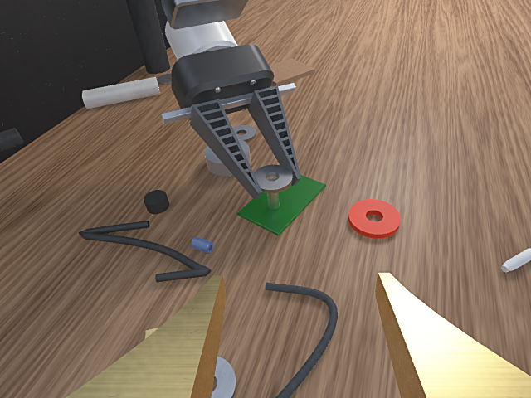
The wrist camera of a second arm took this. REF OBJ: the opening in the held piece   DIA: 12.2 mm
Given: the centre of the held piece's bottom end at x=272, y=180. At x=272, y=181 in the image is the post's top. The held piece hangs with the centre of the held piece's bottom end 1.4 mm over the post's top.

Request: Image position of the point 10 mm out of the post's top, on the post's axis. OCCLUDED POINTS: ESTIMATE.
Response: x=271, y=172
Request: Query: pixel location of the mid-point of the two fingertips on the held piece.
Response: x=278, y=188
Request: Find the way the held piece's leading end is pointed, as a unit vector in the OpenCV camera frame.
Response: [0.07, 0.75, 0.66]
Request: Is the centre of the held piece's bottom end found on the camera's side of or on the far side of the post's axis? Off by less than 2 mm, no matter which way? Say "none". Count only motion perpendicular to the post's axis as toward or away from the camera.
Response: none
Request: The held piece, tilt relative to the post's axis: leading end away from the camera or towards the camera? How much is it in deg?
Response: 0°
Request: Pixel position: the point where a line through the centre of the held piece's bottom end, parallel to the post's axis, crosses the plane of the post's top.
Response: x=272, y=181
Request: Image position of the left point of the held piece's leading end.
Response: x=252, y=181
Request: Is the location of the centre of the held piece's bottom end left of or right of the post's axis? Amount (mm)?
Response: 0 mm
